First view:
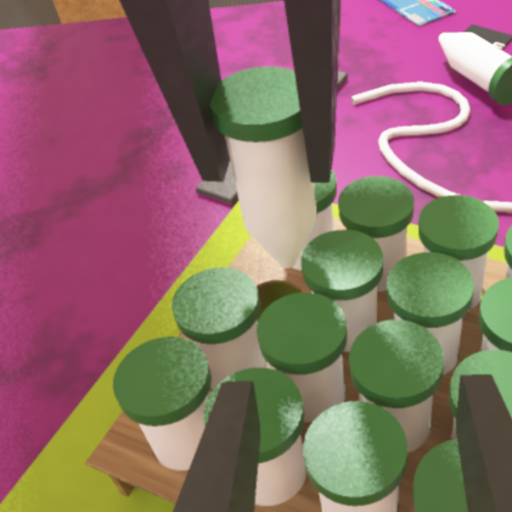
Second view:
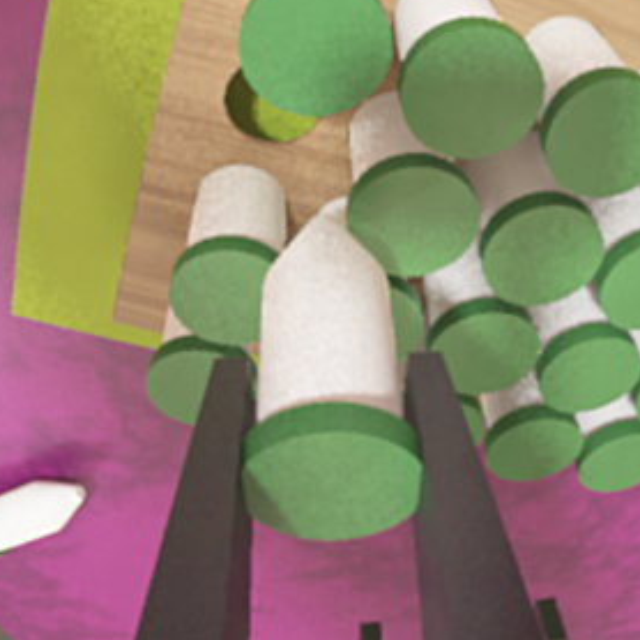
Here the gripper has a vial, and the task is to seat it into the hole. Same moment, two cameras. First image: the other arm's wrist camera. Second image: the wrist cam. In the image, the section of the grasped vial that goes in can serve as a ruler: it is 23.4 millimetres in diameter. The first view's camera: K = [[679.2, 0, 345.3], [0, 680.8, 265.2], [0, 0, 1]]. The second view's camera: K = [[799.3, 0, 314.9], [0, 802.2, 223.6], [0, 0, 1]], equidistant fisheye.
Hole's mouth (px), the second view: [274, 101]
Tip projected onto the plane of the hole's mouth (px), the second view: [320, 139]
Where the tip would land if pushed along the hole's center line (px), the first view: [297, 325]
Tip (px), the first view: [287, 261]
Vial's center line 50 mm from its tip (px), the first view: [268, 142]
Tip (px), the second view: [323, 225]
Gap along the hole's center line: 0.035 m
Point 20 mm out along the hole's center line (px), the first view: [267, 268]
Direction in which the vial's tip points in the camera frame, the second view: [-0.01, -0.59, 0.81]

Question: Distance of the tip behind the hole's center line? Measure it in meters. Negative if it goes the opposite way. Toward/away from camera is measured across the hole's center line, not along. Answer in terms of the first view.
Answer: -0.013
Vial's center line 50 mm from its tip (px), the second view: [329, 408]
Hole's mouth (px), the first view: [273, 302]
